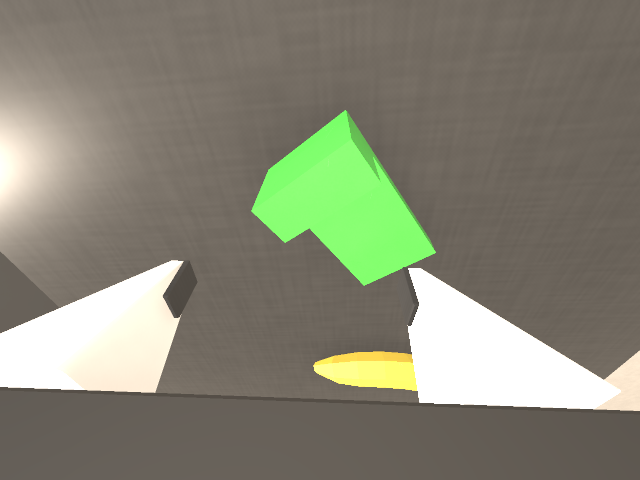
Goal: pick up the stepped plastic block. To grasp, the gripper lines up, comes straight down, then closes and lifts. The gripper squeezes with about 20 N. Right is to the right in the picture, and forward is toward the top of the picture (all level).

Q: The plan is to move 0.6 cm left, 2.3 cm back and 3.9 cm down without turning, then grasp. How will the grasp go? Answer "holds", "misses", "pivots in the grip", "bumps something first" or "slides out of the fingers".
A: misses

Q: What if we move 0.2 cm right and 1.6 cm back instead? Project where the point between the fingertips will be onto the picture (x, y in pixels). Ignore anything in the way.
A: [304, 301]

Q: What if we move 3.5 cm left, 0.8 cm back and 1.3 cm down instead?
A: [220, 264]

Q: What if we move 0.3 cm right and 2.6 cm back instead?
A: [306, 316]

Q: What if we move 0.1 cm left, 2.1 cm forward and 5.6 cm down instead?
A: [303, 160]
